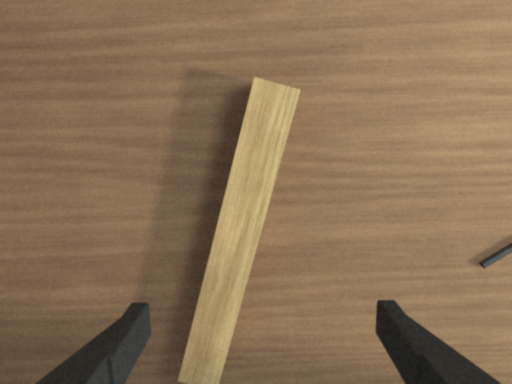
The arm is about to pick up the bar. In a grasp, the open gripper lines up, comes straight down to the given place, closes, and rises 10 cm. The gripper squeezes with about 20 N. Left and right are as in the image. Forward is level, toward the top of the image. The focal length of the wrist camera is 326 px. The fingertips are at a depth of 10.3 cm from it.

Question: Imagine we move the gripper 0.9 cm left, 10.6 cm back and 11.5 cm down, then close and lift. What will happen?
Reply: A finger hits the bar on the way in.

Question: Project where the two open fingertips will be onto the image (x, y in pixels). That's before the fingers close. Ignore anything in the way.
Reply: (198, 363) and (297, 362)

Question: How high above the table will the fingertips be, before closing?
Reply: 1.1 cm
